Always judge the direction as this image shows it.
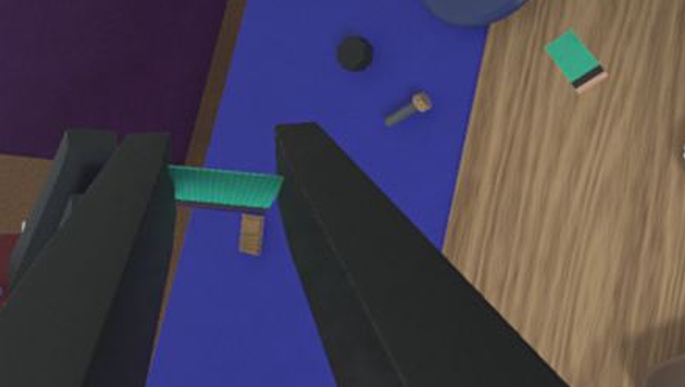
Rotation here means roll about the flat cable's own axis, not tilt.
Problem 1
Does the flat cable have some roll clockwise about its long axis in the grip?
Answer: Yes
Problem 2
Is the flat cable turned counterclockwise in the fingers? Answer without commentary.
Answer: No
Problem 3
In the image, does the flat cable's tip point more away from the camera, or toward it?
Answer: Away
